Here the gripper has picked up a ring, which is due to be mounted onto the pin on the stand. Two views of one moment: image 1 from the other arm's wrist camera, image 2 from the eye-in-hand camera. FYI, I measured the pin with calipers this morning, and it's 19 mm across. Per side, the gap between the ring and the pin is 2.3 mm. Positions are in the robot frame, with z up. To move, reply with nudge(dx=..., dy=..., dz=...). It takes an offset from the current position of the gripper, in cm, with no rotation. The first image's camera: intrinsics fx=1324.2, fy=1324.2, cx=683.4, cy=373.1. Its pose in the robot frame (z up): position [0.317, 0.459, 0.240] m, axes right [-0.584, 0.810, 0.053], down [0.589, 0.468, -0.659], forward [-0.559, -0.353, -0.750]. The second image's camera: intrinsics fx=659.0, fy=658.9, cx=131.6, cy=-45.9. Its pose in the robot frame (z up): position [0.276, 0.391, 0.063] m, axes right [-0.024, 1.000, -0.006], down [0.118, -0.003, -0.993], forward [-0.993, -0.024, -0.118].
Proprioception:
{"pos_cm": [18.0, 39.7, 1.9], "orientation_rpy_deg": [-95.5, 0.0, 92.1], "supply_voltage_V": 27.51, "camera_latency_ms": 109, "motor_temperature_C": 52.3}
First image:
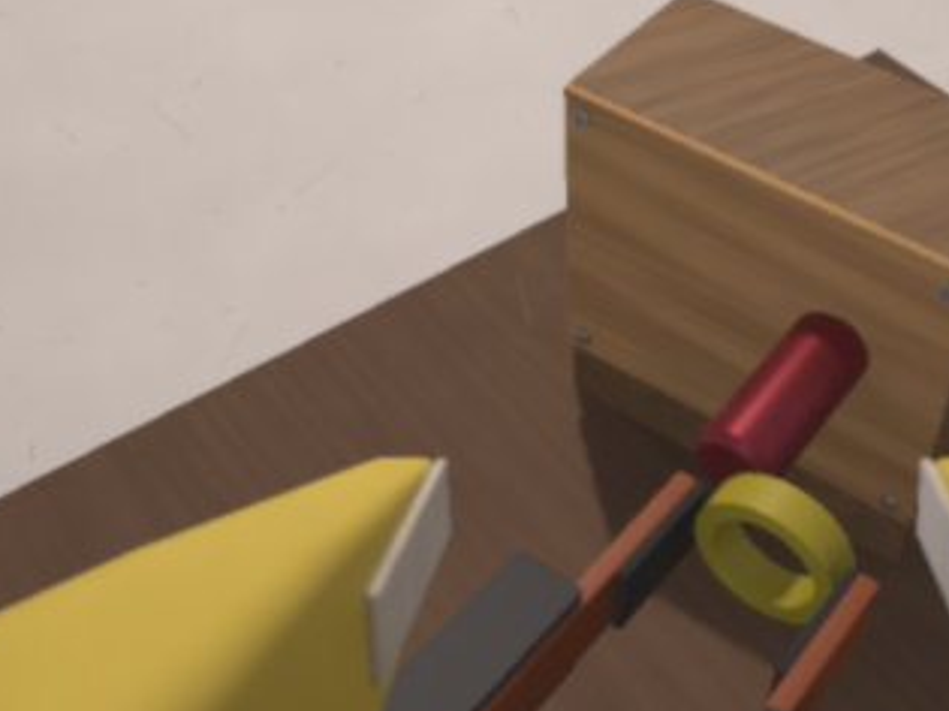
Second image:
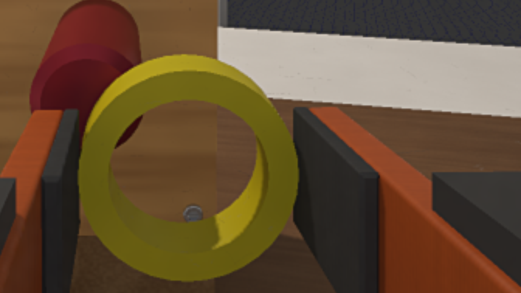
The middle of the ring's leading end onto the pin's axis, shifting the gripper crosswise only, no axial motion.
nudge(dx=0.1, dy=-1.5, dz=0.8)
